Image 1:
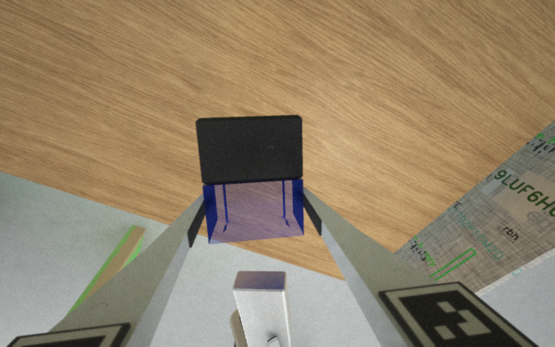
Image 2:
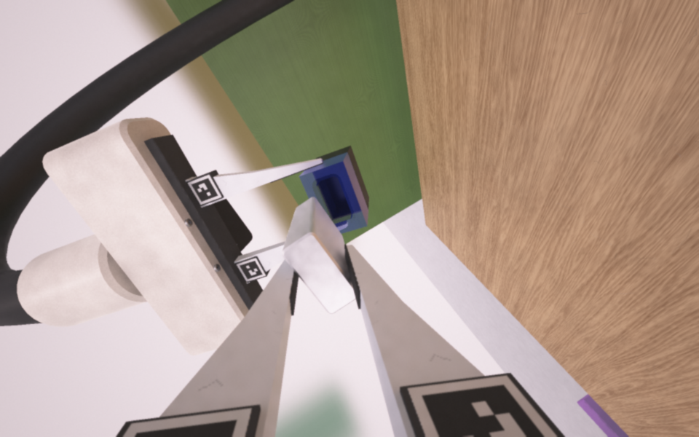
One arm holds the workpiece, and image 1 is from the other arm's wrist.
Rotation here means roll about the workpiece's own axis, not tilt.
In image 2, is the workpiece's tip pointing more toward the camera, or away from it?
Away
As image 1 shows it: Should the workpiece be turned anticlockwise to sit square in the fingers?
Yes
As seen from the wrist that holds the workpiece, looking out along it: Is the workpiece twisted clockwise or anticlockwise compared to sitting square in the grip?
Anticlockwise
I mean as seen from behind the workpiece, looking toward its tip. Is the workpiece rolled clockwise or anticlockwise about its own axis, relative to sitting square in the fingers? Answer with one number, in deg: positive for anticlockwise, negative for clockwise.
31
